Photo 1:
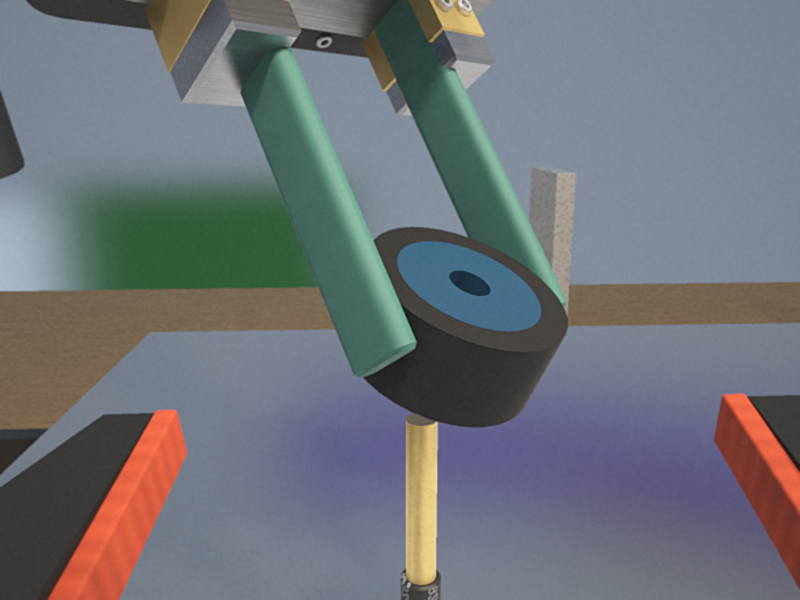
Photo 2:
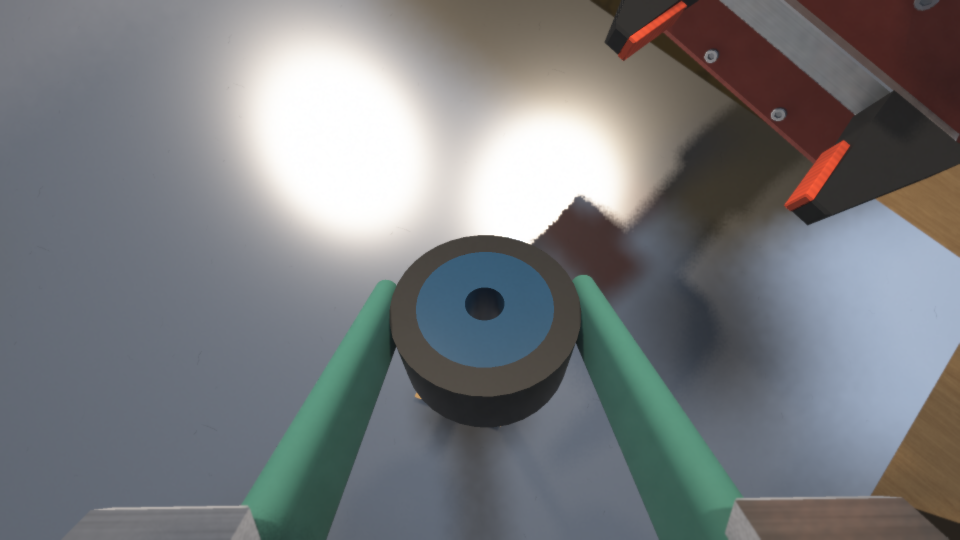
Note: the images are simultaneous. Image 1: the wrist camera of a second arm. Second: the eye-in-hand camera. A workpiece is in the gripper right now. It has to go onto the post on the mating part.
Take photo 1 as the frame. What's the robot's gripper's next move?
Tilt the workpiece's back end 20° left and 17° farther from the camera, pivoting on its leading end. Move the workpiece 3.2 mm left and 9.2 mm farther from the camera. Then slide it straight on.
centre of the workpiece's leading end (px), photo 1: (435, 357)
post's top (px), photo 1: (421, 419)
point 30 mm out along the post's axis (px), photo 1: (422, 305)
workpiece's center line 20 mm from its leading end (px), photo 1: (467, 288)
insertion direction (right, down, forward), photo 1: [0.00, 0.97, 0.25]
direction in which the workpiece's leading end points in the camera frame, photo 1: [-0.33, 0.80, 0.50]
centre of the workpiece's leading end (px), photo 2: (485, 345)
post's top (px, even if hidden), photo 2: (470, 374)
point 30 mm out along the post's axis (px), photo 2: (469, 378)
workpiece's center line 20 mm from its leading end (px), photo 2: (484, 306)
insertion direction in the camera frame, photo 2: [-0.01, 0.22, 0.97]
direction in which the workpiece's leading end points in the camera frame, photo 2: [0.03, 0.62, 0.78]
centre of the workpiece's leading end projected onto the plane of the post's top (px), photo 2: (483, 347)
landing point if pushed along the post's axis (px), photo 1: (434, 435)

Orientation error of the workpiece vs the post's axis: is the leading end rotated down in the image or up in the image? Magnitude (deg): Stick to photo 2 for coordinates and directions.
down, 26°

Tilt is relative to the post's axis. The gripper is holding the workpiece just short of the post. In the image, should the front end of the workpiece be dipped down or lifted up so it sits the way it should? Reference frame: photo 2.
up

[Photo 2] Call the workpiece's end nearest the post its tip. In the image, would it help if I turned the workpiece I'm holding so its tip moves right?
No

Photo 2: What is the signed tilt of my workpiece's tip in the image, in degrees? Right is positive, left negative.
2°
